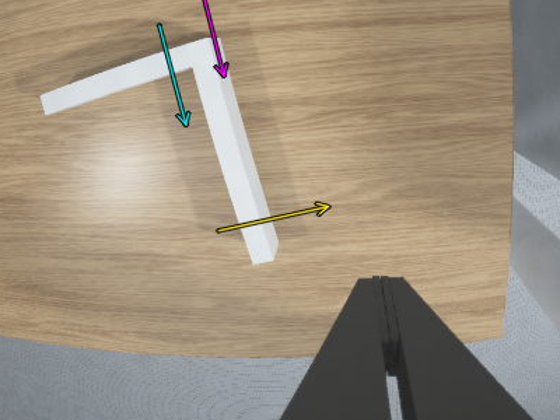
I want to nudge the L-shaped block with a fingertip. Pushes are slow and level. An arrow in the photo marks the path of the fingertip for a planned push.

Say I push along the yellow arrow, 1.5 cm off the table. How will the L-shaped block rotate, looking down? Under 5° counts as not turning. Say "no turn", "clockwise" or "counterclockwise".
counterclockwise
